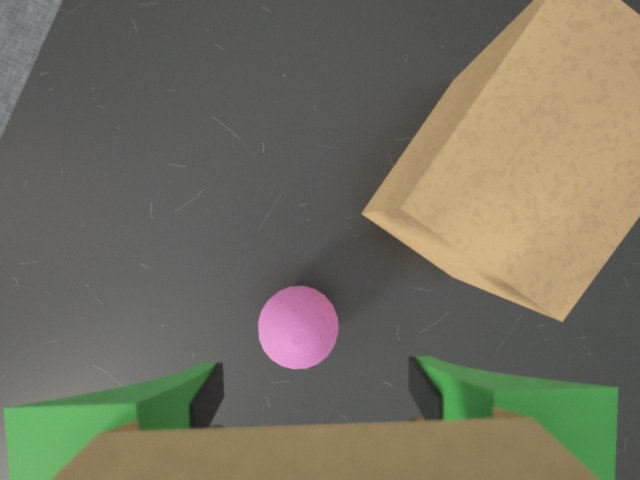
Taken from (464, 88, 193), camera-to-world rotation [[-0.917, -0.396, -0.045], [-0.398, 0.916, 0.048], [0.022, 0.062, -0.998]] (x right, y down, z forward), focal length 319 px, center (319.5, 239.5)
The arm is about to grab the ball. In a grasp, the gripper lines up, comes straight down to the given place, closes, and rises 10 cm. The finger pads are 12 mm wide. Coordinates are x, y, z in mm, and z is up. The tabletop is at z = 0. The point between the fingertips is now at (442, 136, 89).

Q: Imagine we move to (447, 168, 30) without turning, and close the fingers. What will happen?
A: It slips out as the fingers close.
